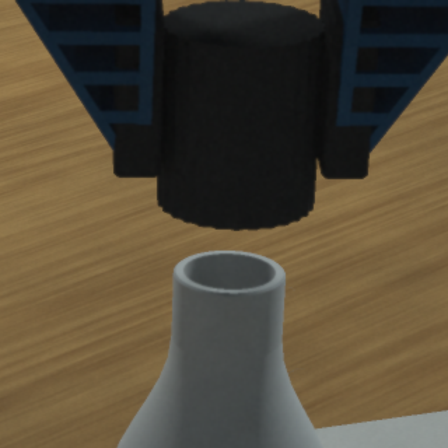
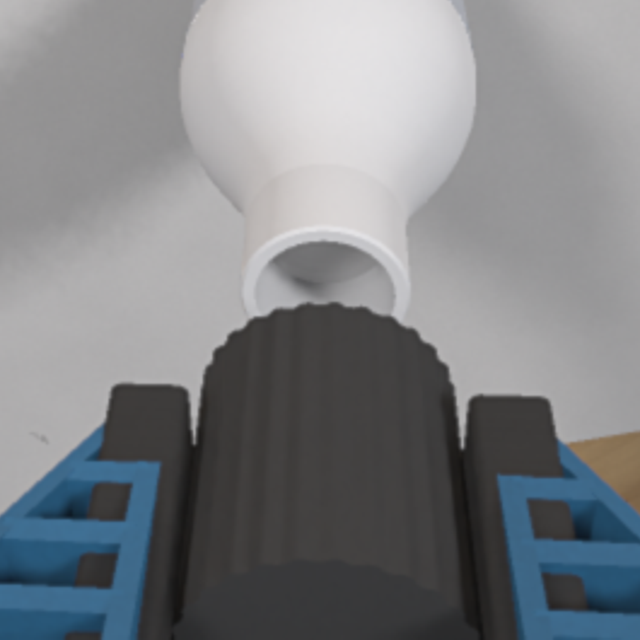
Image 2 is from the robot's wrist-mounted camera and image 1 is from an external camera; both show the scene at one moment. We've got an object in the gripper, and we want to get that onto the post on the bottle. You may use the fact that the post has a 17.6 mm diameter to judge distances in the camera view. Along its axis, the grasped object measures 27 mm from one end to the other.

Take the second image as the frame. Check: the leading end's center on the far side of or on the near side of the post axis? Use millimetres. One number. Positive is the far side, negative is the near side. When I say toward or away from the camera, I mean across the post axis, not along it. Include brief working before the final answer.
The second image: leading end at [327, 399], post at [324, 296]
The first image: leading end at [235, 201], post at [229, 271]
Let g be the gap along the axis, d the offset away from the second image's camera, and s the offset to the right in the second image
s ≈ 0.3 mm
In the second image it looks 9.6 mm out along the axis: 0.65 g + 0.76 d = 9.6
In the first image it looks 10.6 mm out along the axis: 0.92 g - 0.39 d + 0.03 s = 10.6
Solving: g = 12.4 mm, d = 2.0 mm
Answer: 2.0
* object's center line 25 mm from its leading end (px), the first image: [242, 39]
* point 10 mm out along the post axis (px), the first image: [232, 210]
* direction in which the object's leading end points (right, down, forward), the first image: [-0.01, 0.87, 0.49]
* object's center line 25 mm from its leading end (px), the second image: [325, 635]
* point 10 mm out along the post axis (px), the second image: [324, 365]
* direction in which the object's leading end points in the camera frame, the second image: [0.09, -0.50, 0.86]
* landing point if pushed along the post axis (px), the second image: [327, 311]
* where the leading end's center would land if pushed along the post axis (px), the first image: [232, 276]
